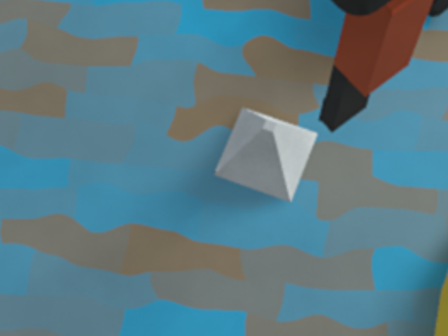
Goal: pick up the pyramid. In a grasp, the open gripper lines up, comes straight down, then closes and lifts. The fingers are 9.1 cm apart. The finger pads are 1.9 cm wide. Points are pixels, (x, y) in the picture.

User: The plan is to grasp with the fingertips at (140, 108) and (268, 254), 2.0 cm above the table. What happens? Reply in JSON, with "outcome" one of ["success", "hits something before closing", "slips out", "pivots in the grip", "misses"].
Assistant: {"outcome": "misses"}
